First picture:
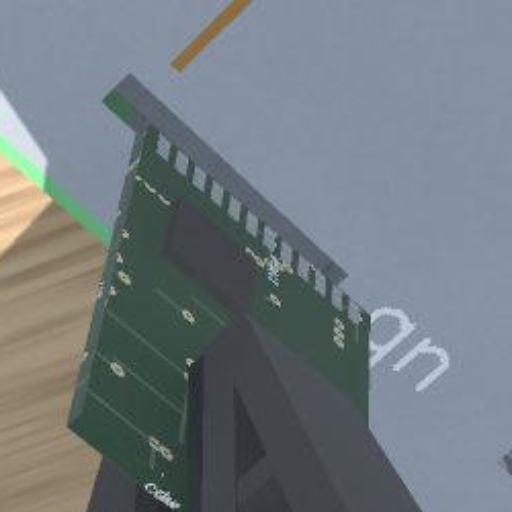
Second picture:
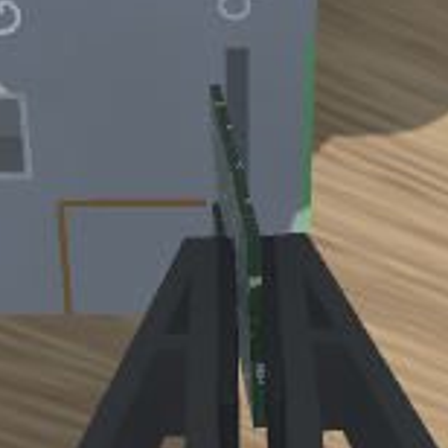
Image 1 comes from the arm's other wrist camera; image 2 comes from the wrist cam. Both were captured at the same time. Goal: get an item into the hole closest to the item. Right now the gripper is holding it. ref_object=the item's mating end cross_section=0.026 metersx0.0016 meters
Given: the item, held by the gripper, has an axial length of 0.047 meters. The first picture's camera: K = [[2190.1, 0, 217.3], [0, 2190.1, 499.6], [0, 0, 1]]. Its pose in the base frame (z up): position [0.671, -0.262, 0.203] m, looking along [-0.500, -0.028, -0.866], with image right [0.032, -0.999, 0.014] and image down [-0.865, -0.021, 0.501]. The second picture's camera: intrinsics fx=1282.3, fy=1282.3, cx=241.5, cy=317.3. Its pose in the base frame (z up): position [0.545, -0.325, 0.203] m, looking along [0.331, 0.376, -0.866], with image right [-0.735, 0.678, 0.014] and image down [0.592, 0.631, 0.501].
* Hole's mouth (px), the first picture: [227, 190]
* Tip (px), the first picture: [255, 225]
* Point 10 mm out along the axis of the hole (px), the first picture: [229, 233]
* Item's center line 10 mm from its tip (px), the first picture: [249, 280]
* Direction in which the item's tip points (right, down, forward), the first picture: [0.07, -0.55, 0.83]
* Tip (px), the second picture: [218, 168]
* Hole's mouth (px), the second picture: [237, 135]
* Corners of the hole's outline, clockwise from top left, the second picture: [224, 48], [249, 47], [248, 217], [225, 217]
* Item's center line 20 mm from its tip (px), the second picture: [232, 230]
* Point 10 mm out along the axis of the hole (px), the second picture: [237, 161]
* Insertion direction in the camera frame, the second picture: [-0.01, -0.50, 0.87]
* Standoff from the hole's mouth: 13.1 mm
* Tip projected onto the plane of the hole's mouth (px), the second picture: [218, 134]
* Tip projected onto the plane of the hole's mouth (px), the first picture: [251, 169]

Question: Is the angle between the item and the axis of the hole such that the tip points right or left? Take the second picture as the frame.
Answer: Left

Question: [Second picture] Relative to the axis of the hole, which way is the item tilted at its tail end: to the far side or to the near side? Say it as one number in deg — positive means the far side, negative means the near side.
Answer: 1.0

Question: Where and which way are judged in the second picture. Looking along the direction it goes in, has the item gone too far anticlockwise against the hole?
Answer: Yes

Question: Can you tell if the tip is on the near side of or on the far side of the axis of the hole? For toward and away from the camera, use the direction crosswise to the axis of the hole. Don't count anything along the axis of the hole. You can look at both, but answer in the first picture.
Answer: Near side

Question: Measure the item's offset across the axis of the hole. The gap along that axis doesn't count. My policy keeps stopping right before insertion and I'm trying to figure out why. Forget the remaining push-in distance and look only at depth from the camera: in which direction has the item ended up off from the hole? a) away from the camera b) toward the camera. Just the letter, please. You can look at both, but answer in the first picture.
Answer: b

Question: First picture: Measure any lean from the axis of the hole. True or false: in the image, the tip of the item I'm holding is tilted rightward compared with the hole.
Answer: True

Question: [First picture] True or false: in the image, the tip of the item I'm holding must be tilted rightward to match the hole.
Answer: False
